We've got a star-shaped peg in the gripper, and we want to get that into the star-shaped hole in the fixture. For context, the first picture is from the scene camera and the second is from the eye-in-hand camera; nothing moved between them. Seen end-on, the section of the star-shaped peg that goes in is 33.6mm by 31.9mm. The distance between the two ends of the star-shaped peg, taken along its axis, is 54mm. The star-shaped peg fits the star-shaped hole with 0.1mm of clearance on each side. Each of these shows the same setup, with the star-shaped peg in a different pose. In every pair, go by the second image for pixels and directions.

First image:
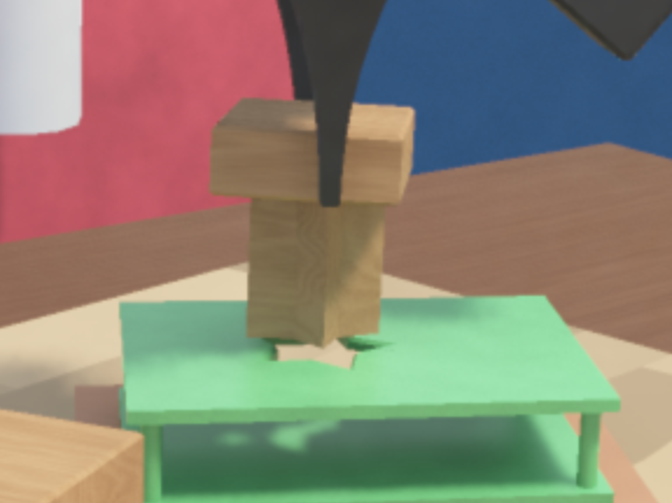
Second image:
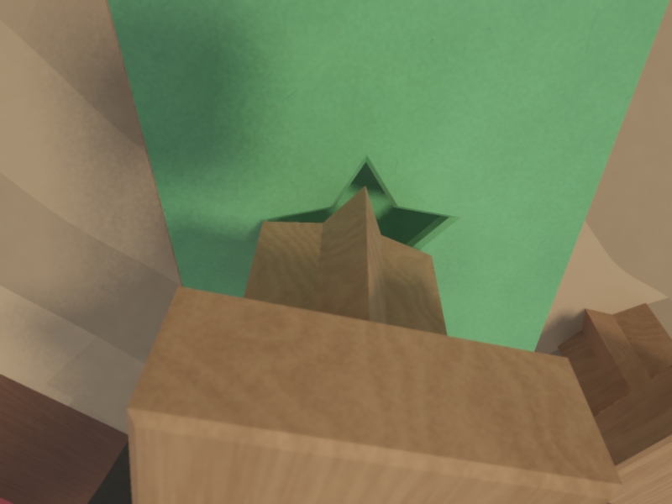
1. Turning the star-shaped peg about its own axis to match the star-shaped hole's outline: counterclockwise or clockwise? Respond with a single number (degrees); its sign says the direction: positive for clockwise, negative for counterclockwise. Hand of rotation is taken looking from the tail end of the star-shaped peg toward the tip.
-13
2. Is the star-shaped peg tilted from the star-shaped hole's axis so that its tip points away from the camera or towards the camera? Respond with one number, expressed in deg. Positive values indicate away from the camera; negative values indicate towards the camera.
1
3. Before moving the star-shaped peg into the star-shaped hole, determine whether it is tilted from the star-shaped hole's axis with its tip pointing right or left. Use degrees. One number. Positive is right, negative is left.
2
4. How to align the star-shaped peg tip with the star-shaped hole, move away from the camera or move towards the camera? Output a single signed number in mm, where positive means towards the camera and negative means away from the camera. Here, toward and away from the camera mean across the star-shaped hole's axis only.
1.8

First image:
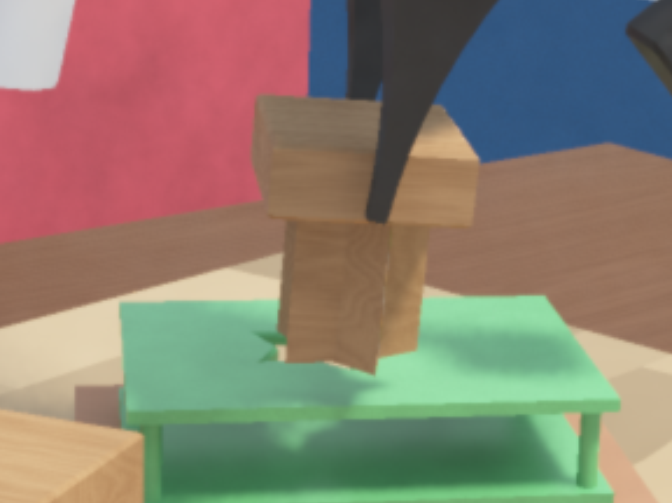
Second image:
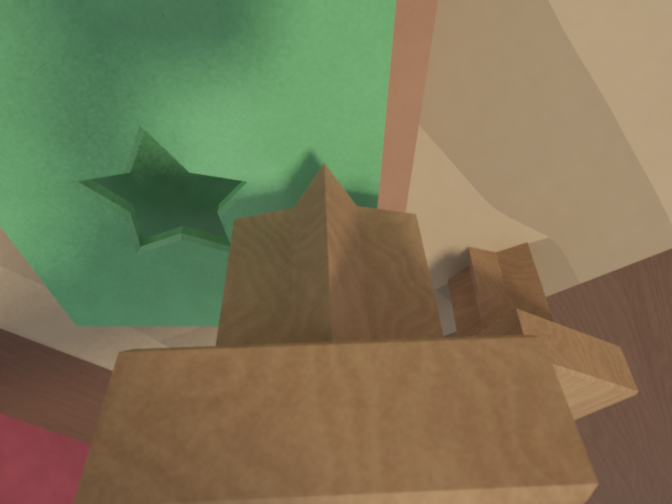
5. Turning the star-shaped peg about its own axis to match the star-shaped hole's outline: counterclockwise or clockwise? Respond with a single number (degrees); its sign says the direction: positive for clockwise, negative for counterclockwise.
0
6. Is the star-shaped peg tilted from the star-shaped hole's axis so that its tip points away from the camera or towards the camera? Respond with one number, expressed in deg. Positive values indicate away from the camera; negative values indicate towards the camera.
4
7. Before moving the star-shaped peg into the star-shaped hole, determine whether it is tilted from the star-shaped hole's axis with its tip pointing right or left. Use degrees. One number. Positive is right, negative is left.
-2
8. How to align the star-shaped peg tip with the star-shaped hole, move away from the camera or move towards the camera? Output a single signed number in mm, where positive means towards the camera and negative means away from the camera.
-9.5

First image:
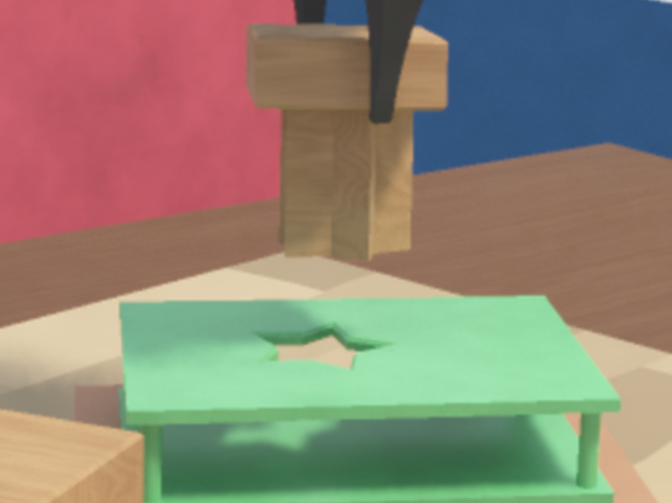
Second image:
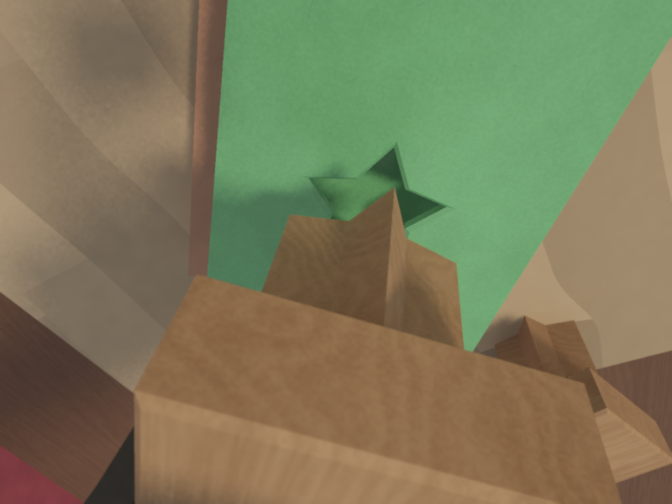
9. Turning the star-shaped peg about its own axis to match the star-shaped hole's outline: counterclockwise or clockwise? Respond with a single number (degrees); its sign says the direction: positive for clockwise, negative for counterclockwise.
-2
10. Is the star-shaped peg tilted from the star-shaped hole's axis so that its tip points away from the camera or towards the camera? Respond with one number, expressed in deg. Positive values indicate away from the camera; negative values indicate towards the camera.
2
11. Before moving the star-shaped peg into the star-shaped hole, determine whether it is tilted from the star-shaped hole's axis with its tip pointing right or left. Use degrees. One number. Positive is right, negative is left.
6
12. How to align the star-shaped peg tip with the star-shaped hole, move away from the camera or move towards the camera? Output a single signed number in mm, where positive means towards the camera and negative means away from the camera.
-5.7

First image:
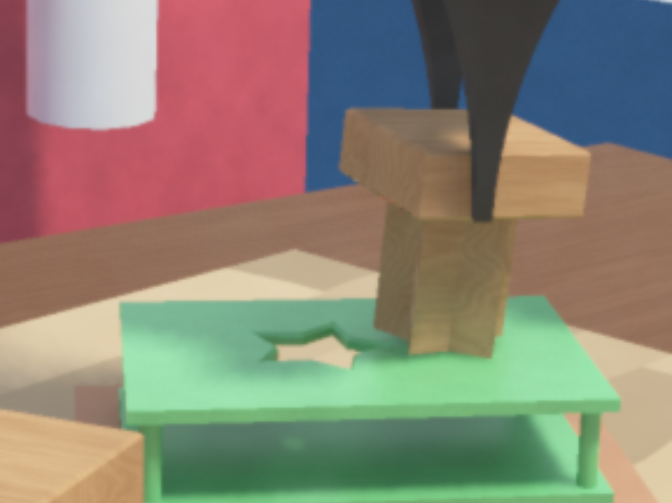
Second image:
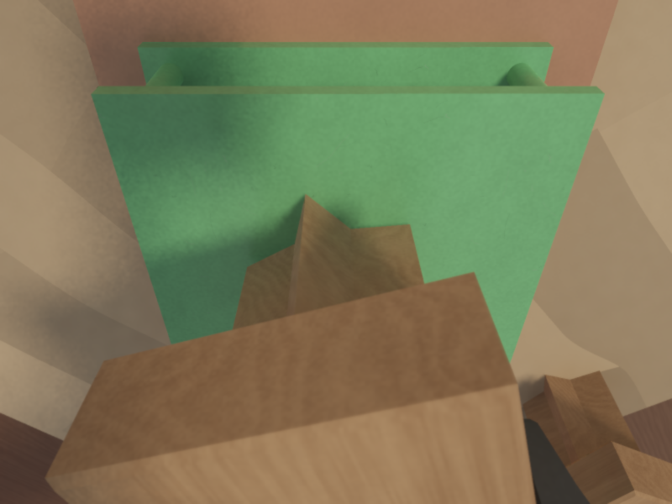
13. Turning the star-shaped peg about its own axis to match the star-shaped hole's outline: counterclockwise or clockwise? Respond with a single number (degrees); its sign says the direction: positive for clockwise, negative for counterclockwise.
17
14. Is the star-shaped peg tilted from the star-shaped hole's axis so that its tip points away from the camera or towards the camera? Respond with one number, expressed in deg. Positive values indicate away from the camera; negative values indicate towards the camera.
4
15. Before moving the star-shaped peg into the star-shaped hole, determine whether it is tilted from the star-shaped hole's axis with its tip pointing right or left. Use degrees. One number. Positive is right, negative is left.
0
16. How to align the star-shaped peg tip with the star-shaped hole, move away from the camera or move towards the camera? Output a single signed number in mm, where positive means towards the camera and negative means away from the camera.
-31.0

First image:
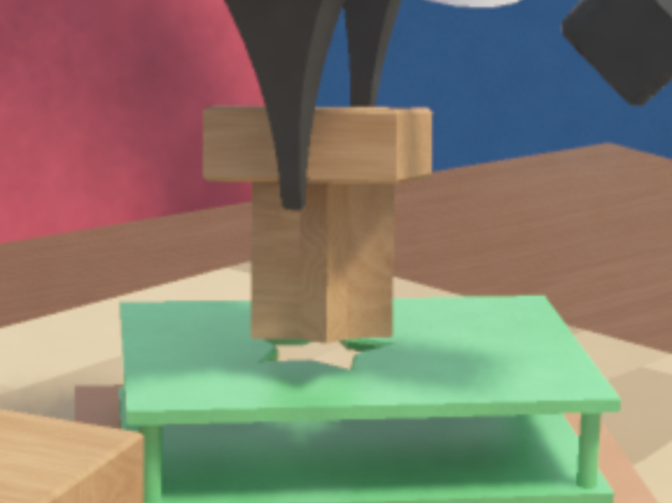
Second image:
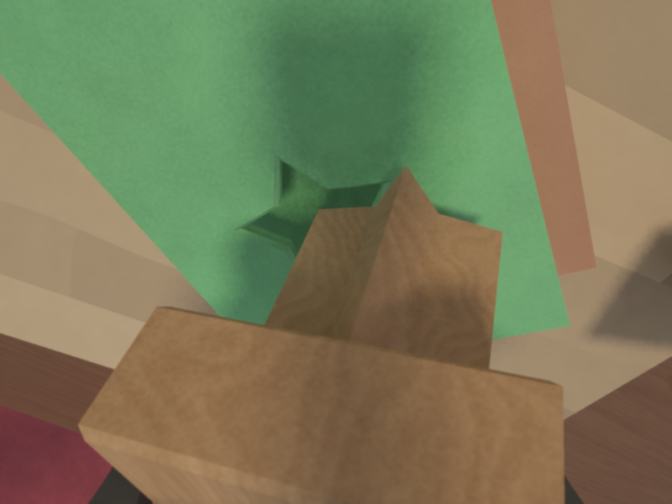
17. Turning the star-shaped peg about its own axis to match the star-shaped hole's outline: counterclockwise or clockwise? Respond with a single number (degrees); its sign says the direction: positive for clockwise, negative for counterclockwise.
-20
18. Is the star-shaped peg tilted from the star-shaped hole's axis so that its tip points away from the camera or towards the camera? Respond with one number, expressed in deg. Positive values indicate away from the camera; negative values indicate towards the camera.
-5
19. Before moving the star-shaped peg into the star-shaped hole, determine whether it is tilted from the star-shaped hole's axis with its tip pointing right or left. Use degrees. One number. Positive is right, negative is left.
10
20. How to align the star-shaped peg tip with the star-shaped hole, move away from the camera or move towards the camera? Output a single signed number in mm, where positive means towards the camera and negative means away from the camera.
-7.0
